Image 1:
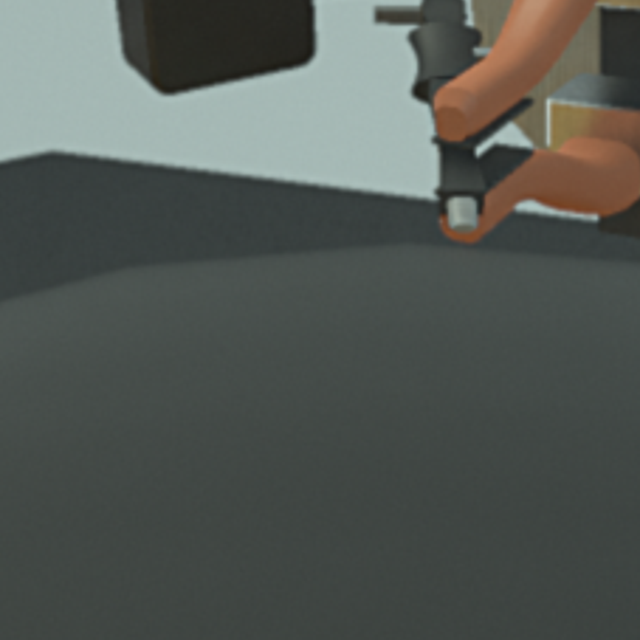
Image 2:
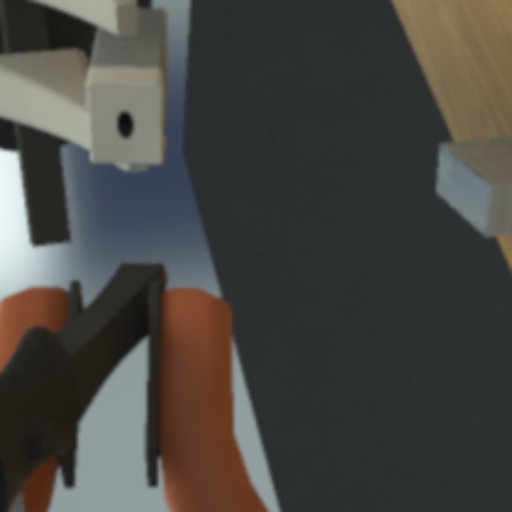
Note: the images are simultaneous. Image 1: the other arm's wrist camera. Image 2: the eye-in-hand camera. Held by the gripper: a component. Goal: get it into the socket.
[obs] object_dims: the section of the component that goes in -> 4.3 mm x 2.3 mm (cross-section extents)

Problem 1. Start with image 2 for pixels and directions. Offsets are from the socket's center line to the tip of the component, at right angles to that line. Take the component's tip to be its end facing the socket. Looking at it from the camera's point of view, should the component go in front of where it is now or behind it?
behind

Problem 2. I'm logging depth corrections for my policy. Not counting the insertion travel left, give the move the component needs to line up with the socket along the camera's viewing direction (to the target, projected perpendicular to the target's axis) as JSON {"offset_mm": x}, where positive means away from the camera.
{"offset_mm": 6.7}

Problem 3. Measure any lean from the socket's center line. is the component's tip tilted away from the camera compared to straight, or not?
yes

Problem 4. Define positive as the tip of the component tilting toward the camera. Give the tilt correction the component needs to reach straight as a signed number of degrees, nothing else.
9

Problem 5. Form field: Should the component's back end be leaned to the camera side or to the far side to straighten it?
The back end should be leaned 9° to the far side.

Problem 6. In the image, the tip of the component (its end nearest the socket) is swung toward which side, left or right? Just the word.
right

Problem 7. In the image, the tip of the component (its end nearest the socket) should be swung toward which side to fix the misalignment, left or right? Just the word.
left

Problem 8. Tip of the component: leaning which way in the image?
Right

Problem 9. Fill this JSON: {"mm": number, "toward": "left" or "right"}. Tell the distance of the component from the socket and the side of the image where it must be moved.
{"mm": 6.7, "toward": "left"}
